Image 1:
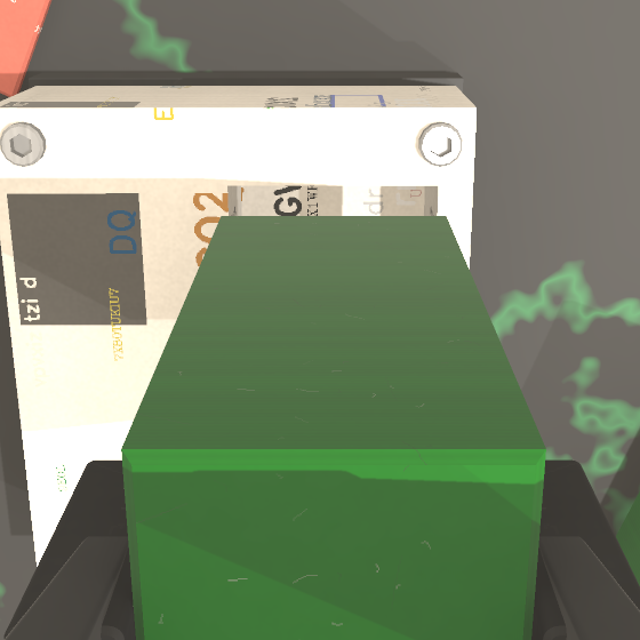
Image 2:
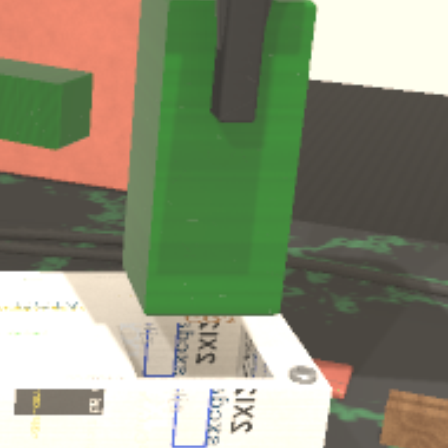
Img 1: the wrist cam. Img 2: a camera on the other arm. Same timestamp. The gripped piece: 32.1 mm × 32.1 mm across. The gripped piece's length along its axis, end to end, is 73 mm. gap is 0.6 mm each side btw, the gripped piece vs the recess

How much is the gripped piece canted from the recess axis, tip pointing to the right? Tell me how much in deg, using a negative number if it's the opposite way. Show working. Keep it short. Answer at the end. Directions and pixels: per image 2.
Tip at [197, 291]
30 mm back along its center line: [208, 174]
If it were straight, that would be at [208, 174]
The difference has a component of 0.4 px to the left
At about 4.28 px/mm, that's 0.4 / 4.28 = 0.1 mm
Its tail end leans asin(0.1 / 30) = 0° that way
So: 0
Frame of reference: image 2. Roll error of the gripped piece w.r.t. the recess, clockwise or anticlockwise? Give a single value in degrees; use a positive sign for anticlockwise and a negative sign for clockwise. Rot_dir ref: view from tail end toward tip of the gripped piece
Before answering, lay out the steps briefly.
Across its tip, its midline runs from [135, 291] to [257, 291]
Matched to the recess, that would run from [135, 291] to [257, 291]
So it's rolled about 0°
So: 0
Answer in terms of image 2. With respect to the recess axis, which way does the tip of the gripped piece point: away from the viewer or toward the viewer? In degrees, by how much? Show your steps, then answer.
If it were straight, the gripped piece would be seen about 69° from end-on
It's seen about 69° from end-on
Its tail end leans 69 - 69 = 0°
So: 0°
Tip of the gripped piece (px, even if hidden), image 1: [333, 319]
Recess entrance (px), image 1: [332, 285]
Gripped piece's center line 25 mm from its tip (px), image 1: [333, 388]
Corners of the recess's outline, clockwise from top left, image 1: [227, 185], [438, 185], [431, 379], [234, 379]
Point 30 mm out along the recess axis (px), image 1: [333, 354]
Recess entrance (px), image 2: [191, 349]
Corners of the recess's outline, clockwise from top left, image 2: [115, 322], [241, 323], [275, 378], [137, 378]
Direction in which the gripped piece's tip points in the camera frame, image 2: [-0.02, 0.92, 0.39]
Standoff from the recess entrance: 15.6 mm
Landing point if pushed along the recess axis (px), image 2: [191, 349]
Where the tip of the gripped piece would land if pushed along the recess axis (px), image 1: [333, 286]
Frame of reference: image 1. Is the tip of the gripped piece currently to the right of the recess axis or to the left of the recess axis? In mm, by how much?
0.1 mm right
